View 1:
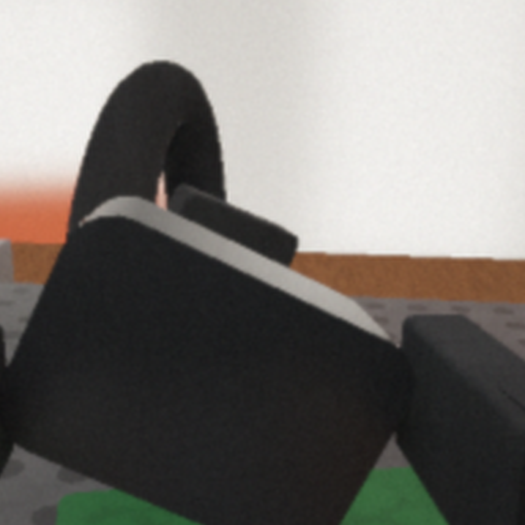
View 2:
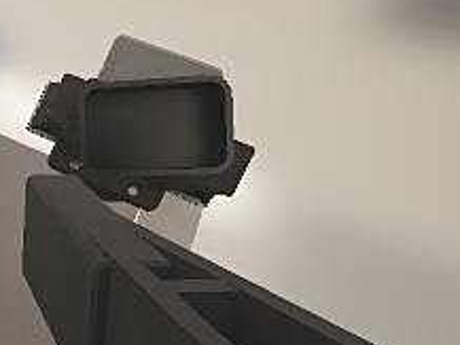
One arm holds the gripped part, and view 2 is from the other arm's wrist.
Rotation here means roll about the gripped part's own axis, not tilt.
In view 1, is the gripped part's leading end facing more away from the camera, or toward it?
Away
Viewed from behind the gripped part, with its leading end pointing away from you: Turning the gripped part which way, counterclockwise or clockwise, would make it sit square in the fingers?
Counterclockwise
